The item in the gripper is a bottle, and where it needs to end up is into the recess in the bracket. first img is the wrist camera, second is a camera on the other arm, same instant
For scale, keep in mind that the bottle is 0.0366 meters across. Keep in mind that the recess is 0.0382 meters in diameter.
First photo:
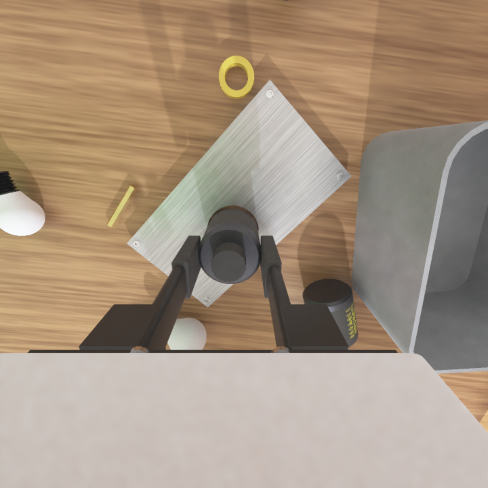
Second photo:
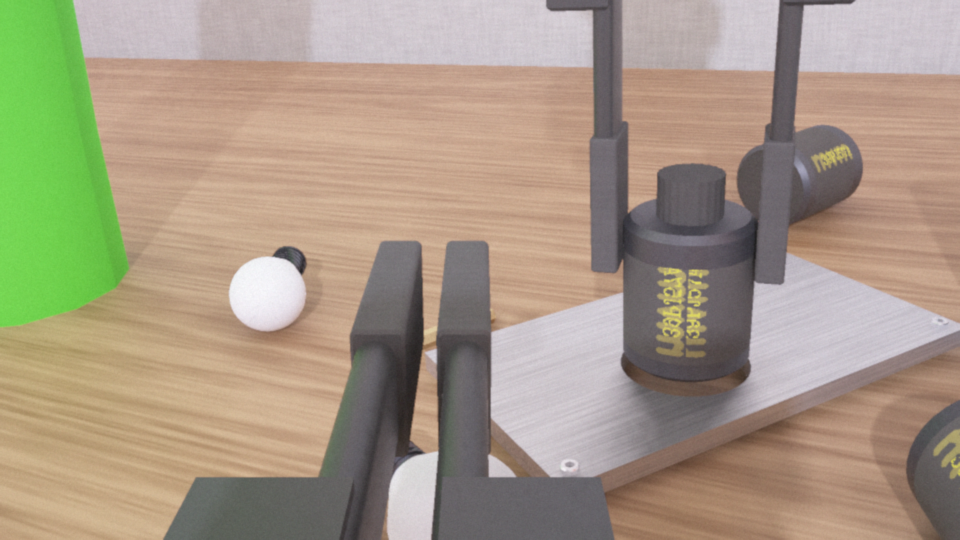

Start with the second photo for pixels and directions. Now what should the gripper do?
It's lined up and straight, so push it straight in.
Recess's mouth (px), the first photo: (232, 231)
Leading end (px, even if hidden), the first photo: (232, 232)
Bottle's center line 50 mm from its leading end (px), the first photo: (229, 261)
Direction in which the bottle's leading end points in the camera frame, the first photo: [0.00, -0.35, 0.94]
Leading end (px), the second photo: (685, 353)
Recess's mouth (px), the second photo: (684, 362)
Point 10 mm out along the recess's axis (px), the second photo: (685, 332)
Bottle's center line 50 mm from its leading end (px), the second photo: (690, 194)
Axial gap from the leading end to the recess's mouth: 3.2 mm
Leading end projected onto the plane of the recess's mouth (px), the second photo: (684, 363)
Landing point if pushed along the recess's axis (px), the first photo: (233, 231)
